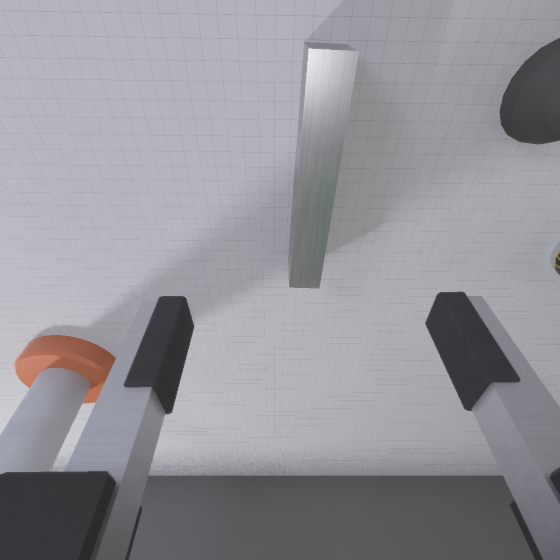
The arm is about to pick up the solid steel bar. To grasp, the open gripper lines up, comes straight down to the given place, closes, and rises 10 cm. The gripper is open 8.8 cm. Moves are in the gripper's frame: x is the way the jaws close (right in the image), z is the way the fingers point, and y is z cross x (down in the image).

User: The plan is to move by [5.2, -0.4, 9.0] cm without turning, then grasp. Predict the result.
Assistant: A finger hits the solid steel bar on the way in.
